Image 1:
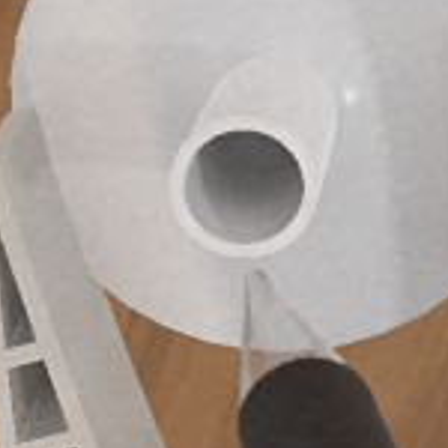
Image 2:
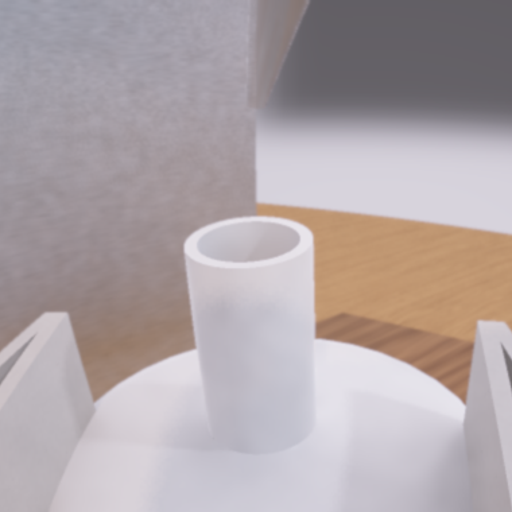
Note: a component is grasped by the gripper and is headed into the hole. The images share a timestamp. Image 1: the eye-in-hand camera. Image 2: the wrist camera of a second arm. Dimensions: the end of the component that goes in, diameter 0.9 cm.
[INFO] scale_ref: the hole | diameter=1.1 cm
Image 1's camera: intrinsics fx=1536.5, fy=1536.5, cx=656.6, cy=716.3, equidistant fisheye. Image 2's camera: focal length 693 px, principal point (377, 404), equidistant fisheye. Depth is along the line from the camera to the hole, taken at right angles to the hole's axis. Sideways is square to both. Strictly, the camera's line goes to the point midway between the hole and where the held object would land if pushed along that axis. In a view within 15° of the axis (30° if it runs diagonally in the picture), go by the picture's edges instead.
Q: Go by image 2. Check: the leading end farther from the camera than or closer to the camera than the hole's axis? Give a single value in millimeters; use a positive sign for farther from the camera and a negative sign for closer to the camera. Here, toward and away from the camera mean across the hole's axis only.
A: -3.7
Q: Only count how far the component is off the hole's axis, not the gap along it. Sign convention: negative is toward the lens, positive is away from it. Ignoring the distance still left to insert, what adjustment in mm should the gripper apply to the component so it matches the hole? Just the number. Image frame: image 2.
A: 3.7
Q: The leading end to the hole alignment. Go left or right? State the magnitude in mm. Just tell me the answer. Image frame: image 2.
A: Left, 1.3 mm
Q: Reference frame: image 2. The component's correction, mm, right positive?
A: -1.3 mm
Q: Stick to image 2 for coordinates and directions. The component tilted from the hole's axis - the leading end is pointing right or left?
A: Left
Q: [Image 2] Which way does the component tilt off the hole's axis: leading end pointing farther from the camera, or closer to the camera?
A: Farther
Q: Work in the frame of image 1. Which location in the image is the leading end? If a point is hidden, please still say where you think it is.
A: (254, 278)
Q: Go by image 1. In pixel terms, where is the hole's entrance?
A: (243, 187)
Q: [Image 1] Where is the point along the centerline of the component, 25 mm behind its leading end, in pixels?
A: (310, 430)
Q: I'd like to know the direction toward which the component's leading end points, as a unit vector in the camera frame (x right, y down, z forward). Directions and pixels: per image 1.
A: [-0.36, -0.64, 0.67]
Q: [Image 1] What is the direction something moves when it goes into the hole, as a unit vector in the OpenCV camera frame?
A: [-0.12, -0.61, 0.78]
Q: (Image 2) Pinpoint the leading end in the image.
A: (255, 105)
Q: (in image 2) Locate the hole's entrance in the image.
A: (248, 240)
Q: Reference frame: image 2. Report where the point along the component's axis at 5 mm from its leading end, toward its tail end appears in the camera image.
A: (265, 55)
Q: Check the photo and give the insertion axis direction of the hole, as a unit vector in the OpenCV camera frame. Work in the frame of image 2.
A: [-0.03, 0.80, 0.60]
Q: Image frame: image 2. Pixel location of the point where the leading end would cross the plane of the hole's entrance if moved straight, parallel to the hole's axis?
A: (262, 253)
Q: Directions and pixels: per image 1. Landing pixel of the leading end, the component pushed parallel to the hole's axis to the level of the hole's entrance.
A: (274, 217)
